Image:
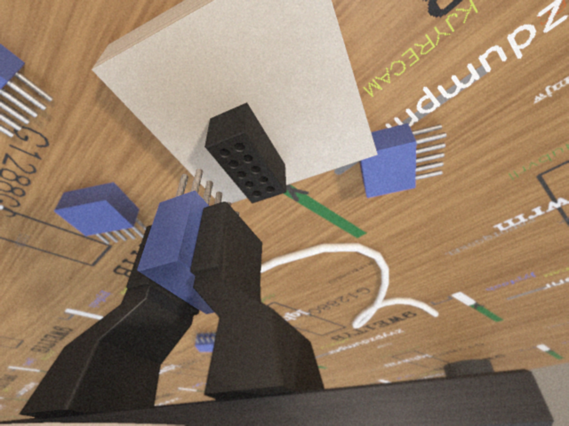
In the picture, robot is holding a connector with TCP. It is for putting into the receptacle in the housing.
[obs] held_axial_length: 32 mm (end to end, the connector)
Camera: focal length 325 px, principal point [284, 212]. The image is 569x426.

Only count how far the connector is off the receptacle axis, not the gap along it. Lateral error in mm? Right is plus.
-10.5 mm

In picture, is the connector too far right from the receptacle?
No

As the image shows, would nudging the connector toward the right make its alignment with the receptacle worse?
No

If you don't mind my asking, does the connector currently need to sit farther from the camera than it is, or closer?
closer

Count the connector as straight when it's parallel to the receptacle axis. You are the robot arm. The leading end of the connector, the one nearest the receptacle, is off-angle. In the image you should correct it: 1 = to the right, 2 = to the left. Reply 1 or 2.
2
